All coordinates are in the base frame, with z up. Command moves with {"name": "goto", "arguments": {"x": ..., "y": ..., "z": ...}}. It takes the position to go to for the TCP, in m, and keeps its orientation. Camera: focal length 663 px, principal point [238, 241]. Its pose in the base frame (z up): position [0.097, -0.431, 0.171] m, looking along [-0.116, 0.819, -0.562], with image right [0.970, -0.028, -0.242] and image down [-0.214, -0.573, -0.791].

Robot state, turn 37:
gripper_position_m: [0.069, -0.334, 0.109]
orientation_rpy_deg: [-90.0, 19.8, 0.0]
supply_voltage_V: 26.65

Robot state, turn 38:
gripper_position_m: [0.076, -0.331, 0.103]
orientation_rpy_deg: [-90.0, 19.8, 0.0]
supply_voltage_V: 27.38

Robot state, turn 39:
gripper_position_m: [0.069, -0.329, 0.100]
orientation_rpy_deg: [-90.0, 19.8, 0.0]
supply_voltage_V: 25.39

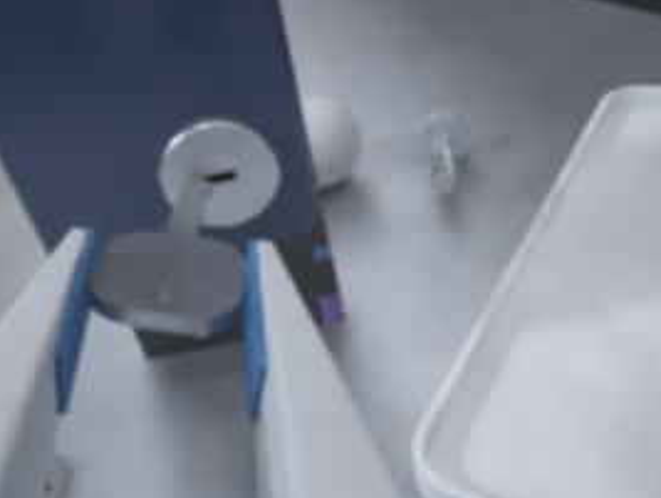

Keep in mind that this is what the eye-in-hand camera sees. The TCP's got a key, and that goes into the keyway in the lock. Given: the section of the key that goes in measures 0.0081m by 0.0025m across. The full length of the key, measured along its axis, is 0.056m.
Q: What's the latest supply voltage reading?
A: 25.39 V
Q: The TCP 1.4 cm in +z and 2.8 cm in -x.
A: {"name": "goto", "arguments": {"x": 0.041, "y": -0.329, "z": 0.114}}
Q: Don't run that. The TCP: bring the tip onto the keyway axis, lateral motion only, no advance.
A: {"name": "goto", "arguments": {"x": 0.073, "y": -0.329, "z": 0.100}}
